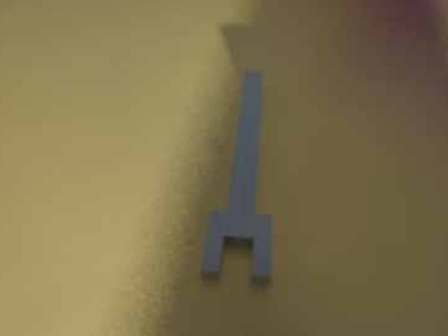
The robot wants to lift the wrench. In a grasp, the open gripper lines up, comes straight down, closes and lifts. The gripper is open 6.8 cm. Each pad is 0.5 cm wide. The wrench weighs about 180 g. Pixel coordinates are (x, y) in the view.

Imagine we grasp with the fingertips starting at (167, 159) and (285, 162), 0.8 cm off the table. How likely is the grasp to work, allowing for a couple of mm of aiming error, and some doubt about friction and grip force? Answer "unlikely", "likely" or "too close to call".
too close to call
